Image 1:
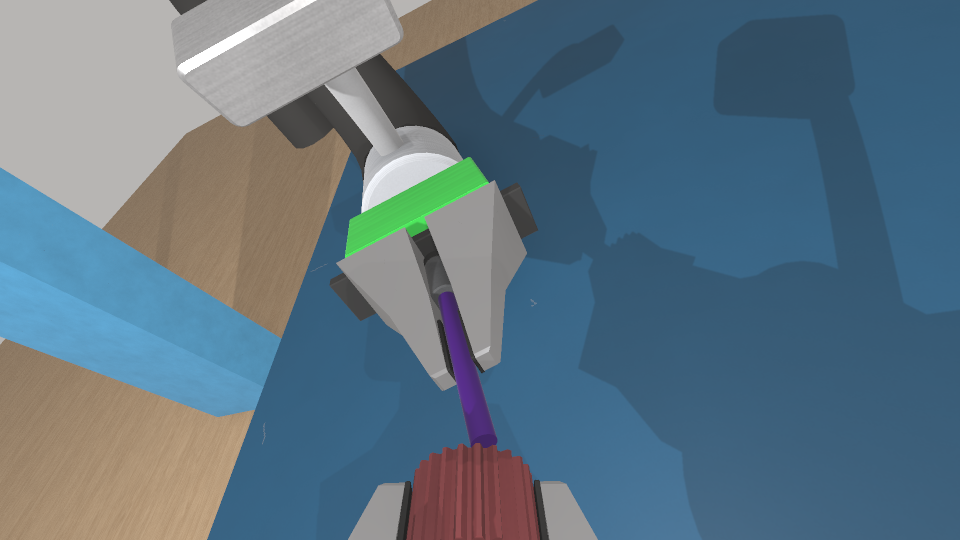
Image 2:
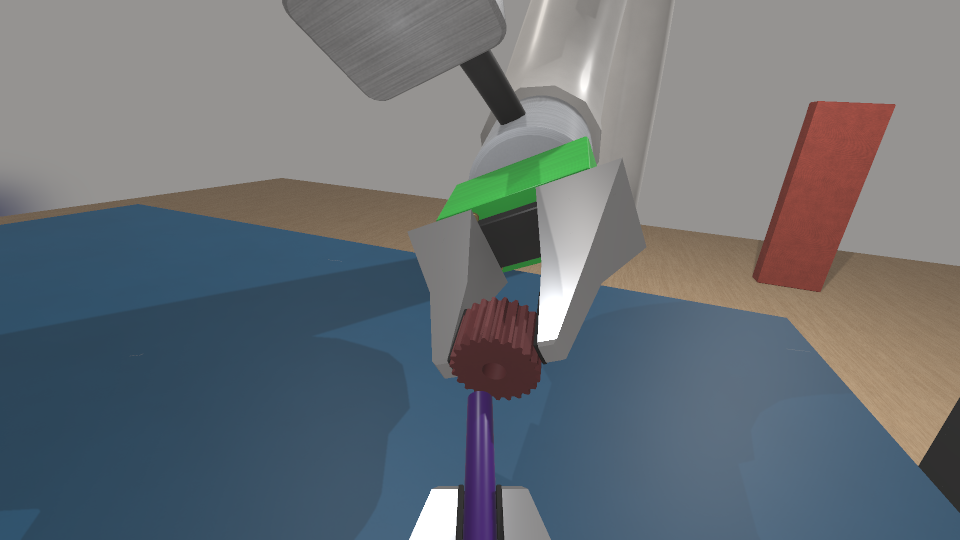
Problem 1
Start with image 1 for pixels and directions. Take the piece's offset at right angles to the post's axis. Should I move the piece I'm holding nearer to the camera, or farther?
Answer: I should move it farther.

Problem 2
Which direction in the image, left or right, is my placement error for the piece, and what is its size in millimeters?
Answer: Left, 4 mm

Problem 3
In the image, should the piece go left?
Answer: No

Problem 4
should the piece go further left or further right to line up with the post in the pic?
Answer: further right

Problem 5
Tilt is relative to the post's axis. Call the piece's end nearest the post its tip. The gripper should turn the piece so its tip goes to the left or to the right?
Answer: So the tip goes to the left.
